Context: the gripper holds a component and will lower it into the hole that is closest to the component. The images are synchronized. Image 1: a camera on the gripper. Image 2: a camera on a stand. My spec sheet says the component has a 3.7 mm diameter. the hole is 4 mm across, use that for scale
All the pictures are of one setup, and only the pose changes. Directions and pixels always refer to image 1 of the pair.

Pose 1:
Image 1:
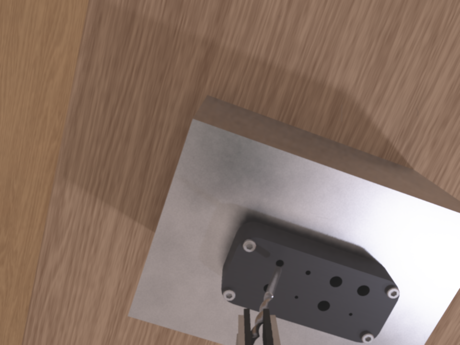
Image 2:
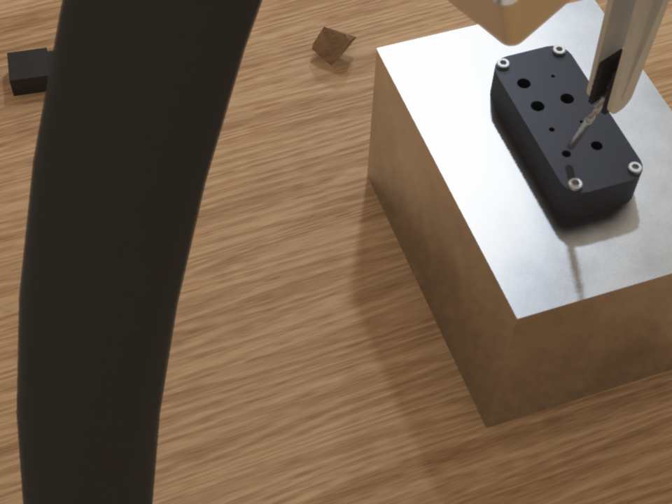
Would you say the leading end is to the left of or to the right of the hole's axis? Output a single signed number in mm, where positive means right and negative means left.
-1.3
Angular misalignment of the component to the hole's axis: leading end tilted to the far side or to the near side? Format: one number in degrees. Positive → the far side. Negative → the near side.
9
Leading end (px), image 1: [278, 269]
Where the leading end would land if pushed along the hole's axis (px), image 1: [276, 262]

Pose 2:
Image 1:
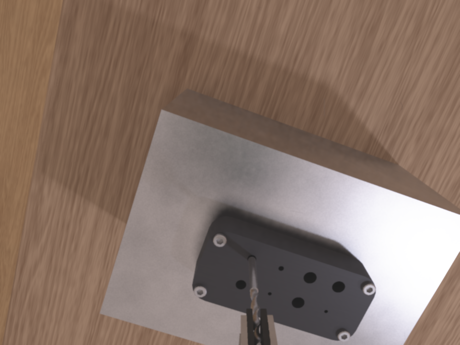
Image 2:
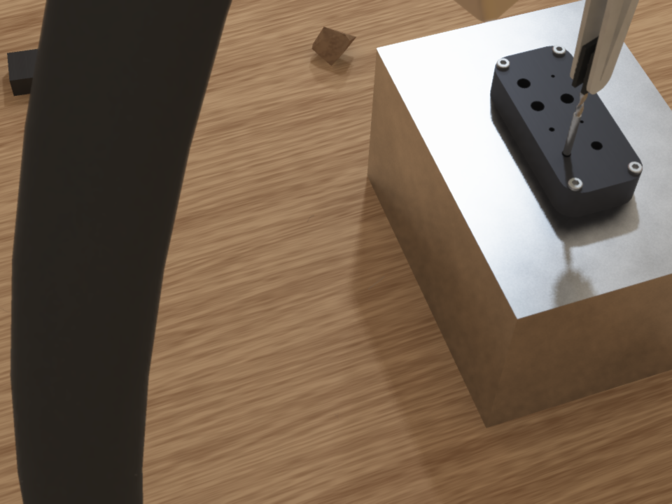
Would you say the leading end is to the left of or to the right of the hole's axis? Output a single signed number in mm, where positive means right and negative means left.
0.0
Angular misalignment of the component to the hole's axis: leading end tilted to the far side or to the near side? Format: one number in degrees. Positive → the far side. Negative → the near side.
0
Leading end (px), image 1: [251, 259]
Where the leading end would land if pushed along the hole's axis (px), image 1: [251, 259]

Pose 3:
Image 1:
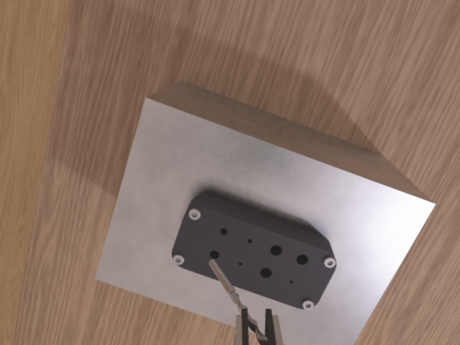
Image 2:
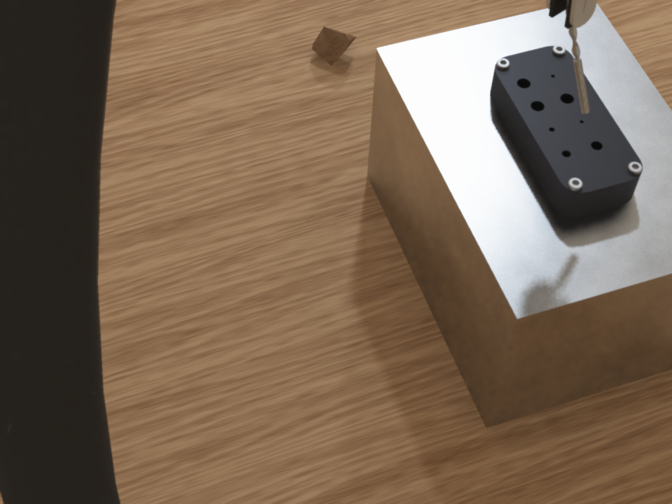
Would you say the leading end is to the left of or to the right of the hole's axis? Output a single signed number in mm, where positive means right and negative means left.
-2.5
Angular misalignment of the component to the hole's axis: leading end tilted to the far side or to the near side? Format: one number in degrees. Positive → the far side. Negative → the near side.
6
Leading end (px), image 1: [212, 262]
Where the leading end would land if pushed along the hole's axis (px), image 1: [218, 233]
